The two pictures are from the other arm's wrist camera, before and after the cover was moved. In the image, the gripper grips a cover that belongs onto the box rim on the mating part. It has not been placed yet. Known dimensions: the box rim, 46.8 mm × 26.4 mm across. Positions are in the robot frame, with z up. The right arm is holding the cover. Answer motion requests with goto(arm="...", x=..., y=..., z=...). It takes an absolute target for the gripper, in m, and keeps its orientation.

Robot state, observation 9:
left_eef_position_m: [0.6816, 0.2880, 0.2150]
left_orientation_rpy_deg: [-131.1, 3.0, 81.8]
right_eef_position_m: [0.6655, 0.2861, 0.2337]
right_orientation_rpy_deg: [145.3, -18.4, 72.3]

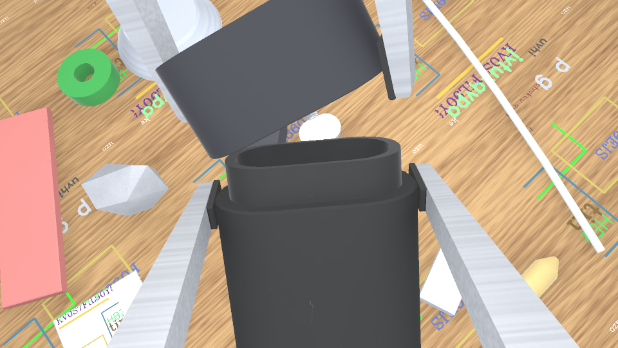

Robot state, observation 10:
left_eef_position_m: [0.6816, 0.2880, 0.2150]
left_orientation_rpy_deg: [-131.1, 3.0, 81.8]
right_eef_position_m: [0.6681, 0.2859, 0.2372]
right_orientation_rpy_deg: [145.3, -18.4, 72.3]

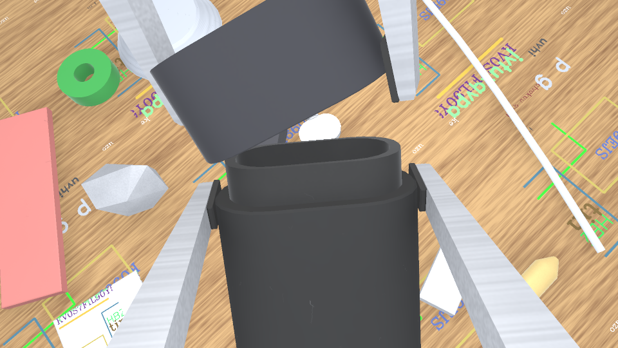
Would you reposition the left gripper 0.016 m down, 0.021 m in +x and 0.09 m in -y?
goto(arm="left", x=0.7026, y=0.1980, z=0.1990)
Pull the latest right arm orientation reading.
[145.3, -18.4, 72.3]
